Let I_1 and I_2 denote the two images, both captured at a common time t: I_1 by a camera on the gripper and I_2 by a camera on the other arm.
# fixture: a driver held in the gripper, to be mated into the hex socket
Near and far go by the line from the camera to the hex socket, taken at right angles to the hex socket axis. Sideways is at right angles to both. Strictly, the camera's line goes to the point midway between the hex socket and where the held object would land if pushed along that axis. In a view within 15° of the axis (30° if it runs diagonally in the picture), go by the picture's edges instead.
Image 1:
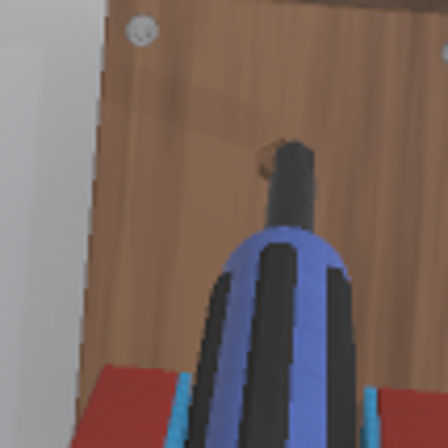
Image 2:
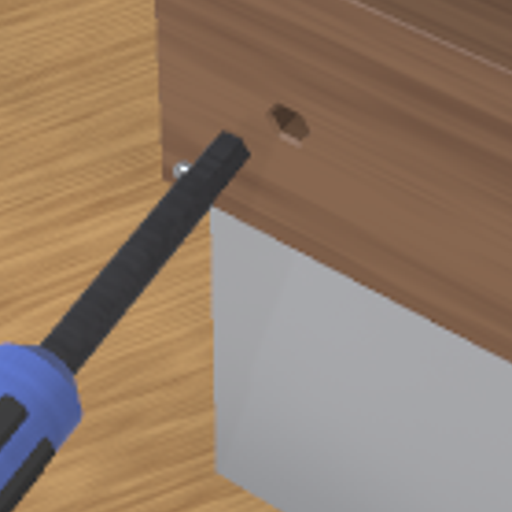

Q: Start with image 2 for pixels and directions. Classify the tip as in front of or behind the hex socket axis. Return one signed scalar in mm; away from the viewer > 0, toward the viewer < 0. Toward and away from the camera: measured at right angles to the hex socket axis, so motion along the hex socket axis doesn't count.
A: 0.0
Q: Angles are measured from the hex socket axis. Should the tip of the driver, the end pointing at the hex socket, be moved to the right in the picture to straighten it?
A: Yes
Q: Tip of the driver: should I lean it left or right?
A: Right.
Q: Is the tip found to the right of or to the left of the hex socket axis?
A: Left
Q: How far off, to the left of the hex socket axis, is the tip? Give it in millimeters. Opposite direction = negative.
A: 4.0
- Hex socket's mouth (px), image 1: (280, 167)
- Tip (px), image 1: (294, 160)
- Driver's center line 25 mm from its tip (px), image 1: (289, 220)
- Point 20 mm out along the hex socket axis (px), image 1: (278, 207)
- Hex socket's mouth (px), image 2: (288, 125)
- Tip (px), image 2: (233, 145)
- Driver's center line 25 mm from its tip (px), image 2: (136, 263)
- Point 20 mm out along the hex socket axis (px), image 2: (210, 213)
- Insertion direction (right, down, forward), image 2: [0.60, -0.55, 0.57]
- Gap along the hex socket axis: 9.1 mm
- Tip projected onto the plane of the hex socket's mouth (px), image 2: (268, 107)
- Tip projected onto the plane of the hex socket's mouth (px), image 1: (294, 144)
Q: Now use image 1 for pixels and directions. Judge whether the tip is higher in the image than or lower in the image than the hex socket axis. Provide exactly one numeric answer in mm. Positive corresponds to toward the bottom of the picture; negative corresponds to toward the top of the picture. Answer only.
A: -3.4
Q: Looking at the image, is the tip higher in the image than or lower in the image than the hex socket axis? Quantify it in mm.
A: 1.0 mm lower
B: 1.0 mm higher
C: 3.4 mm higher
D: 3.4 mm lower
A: C
